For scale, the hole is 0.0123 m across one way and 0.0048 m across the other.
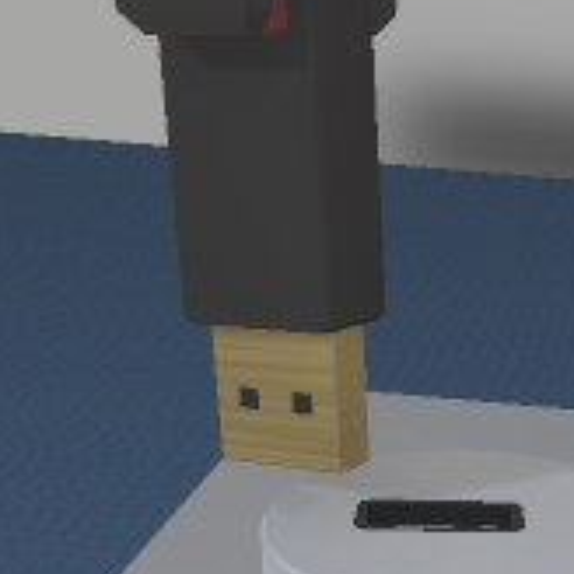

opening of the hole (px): [440, 515]
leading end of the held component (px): [296, 460]
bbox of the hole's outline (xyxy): [362, 503, 514, 528]
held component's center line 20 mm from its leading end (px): [279, 222]
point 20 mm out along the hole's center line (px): [444, 279]
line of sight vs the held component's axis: 74°
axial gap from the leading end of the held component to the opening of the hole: 0.0030 m
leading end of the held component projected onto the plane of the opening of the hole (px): [297, 492]
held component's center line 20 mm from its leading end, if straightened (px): [290, 224]

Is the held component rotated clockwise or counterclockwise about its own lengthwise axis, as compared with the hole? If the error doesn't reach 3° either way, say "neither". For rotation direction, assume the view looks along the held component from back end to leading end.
clockwise

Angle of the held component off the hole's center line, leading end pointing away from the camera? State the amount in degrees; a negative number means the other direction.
-4

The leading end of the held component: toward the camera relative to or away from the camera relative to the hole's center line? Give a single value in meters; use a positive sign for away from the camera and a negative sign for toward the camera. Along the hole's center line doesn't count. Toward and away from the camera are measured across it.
0.0055

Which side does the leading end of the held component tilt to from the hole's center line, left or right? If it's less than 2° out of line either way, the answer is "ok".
right

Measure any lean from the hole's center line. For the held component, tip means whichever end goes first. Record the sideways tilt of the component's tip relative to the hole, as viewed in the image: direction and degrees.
Right, 3°
